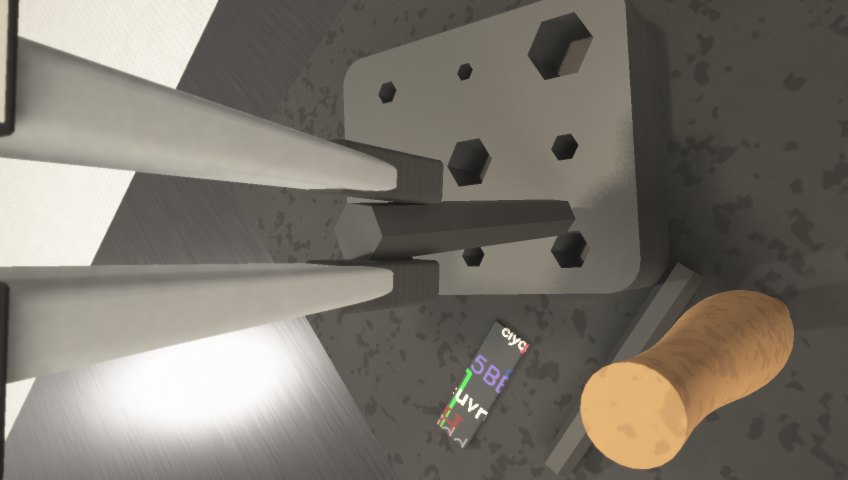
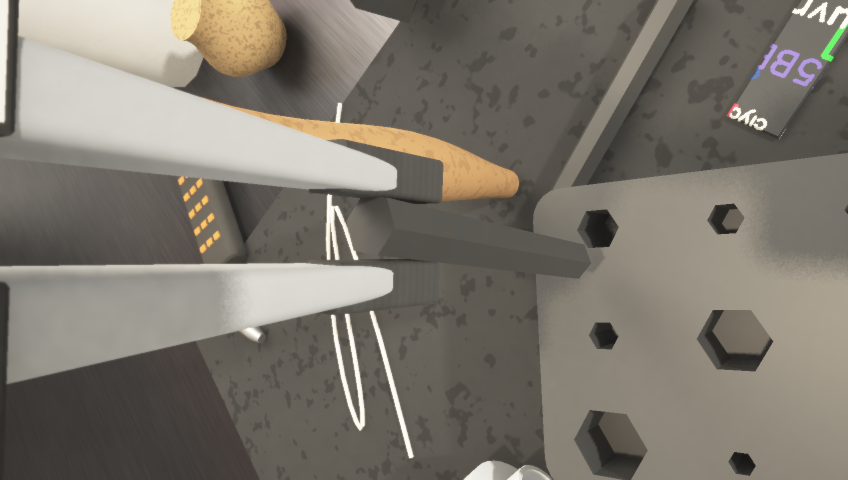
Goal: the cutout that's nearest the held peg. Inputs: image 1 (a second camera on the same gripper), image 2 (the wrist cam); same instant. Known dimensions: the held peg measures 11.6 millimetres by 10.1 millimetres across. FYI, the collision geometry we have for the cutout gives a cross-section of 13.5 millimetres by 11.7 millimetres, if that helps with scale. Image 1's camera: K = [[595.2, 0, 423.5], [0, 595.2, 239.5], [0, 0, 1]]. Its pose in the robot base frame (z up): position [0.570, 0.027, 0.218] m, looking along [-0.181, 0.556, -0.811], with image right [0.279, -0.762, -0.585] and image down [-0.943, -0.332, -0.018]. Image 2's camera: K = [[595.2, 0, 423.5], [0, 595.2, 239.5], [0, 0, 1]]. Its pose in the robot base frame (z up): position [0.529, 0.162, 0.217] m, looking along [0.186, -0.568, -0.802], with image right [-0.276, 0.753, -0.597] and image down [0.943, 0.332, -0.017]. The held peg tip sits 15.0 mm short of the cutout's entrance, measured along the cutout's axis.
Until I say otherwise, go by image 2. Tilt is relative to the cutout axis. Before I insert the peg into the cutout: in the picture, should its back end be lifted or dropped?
Dropped
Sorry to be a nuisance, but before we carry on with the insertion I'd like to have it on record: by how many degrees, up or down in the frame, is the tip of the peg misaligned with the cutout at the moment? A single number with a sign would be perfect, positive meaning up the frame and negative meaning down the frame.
-4.6°
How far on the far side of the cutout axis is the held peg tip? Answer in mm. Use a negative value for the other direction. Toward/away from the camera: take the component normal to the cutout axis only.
2
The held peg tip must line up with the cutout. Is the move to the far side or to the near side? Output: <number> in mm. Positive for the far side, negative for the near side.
-2
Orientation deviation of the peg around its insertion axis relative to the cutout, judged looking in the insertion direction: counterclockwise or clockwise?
clockwise
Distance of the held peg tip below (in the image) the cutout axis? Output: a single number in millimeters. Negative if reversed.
10
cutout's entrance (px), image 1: (570, 249)
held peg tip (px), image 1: (557, 216)
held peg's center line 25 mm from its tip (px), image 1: (519, 219)
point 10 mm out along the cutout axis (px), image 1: (557, 249)
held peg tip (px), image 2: (572, 260)
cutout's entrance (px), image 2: (597, 228)
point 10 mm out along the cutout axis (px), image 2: (585, 227)
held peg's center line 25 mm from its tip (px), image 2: (534, 253)
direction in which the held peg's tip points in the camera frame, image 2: [0.60, 0.10, 0.80]
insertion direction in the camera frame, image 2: [0.60, 0.02, 0.80]
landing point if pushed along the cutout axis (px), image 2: (591, 259)
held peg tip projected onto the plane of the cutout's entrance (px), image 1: (576, 219)
